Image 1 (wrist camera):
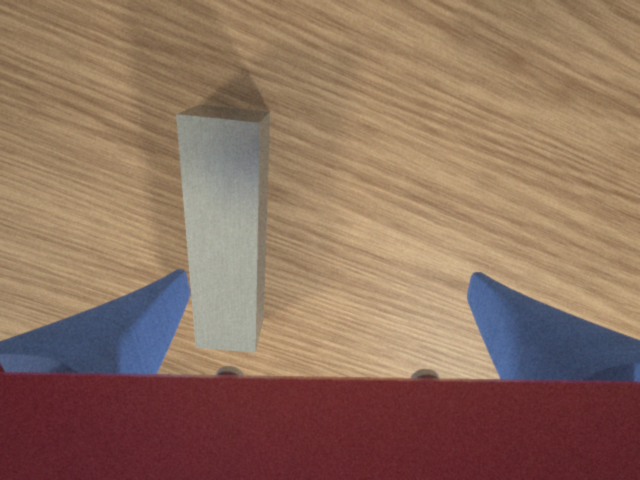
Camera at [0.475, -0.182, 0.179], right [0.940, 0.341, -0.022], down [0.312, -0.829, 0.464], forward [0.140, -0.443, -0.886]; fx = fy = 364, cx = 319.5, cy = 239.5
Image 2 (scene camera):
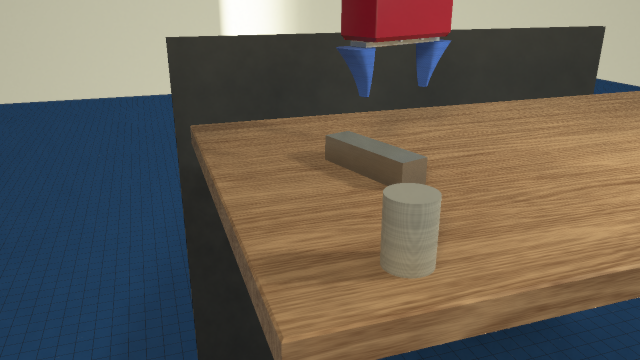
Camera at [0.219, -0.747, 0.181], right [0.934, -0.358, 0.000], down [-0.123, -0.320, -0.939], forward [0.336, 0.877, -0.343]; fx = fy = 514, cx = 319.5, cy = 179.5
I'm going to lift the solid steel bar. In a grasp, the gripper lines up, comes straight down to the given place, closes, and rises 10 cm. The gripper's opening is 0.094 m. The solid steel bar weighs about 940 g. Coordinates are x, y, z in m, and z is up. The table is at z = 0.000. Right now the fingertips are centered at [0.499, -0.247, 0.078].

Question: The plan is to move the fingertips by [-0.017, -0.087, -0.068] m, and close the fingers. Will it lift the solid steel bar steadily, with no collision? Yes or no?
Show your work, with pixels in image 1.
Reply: Open fingertips: [173, 322] and [329, 324]
Their height above the table: 0.010 m
Way in: clear.
The fingers overlap it by 0.019 m from their tips.
Width at the pads: 0.033 m
Once gripped, the pads press on it head-on.
Weight: about 940 g
Center of mass: [229, 239], 0.060 m horizontally from the middle of where it's gripped
That's more twist than the pads can resist.
Answer: No
